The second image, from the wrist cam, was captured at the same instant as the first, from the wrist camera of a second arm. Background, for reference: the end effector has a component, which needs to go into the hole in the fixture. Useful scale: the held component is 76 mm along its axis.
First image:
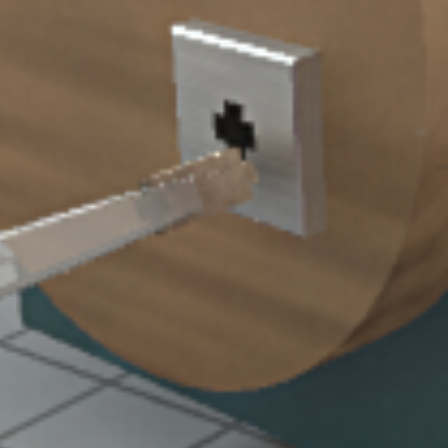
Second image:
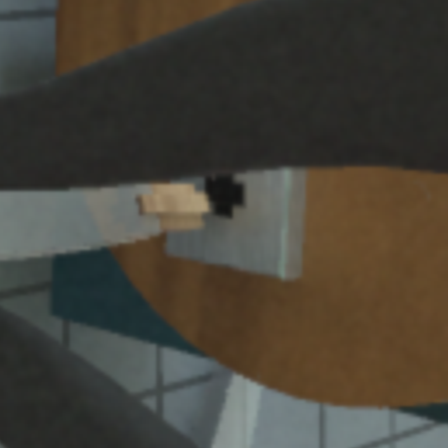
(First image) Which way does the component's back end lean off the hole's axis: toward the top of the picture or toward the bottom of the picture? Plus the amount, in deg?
Down, 1 deg
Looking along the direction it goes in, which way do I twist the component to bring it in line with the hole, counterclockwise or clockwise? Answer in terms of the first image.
Twist it 22° clockwise.
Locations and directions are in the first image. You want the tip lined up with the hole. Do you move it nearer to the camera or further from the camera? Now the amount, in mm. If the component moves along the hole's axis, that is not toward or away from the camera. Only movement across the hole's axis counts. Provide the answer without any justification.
Further, 0.6 mm
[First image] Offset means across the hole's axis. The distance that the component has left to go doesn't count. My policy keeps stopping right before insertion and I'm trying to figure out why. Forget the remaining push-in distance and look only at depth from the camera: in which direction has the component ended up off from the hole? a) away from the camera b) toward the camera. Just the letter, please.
b
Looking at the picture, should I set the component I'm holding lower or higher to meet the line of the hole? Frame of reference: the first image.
higher
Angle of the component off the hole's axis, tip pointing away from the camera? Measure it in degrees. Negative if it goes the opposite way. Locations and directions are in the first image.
0
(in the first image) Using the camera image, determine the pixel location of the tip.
(239, 174)
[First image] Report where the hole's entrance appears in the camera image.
(234, 131)
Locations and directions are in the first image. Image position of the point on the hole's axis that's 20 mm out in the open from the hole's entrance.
(66, 189)
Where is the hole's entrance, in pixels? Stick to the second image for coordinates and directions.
(224, 192)
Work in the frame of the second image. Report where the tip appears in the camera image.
(192, 207)
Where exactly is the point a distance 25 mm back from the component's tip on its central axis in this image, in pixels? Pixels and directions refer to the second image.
(33, 211)
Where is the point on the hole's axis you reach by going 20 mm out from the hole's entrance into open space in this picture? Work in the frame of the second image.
(101, 194)
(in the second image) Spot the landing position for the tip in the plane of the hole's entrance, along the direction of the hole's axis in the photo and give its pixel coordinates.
(201, 207)
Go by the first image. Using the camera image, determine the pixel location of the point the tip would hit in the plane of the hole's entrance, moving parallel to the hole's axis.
(251, 169)
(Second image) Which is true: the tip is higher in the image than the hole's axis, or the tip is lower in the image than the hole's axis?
Lower
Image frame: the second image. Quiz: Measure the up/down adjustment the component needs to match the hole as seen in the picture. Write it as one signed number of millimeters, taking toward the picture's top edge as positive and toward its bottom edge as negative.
+1.7 mm
